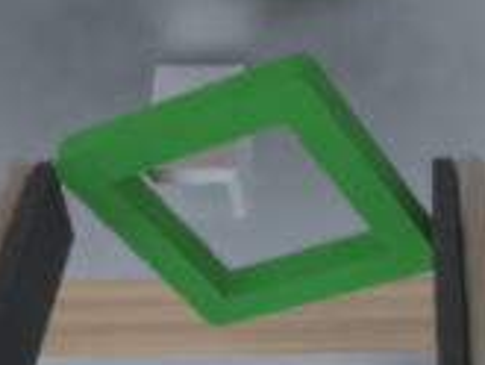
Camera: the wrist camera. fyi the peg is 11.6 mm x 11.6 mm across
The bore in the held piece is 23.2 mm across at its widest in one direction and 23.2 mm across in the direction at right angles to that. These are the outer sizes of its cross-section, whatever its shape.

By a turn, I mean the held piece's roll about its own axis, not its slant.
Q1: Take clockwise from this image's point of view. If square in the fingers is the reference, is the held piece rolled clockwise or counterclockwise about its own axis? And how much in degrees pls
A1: counterclockwise, 27°

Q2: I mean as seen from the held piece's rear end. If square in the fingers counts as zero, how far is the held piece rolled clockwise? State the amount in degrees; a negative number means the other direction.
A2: -27

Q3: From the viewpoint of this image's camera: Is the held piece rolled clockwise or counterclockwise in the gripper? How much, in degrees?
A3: counterclockwise, 27°
